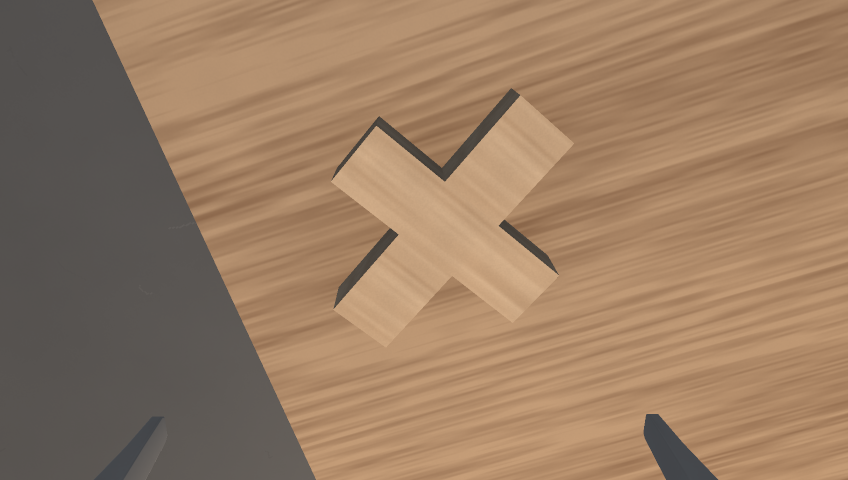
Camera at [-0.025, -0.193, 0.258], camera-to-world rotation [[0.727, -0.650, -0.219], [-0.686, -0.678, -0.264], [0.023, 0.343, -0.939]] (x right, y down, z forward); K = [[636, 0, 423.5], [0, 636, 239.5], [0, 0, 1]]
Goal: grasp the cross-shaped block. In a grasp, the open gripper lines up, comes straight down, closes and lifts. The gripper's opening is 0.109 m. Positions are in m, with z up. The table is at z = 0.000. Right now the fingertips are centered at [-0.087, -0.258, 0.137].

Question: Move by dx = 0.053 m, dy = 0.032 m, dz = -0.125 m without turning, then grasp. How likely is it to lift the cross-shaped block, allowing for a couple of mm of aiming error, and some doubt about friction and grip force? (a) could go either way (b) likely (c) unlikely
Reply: c
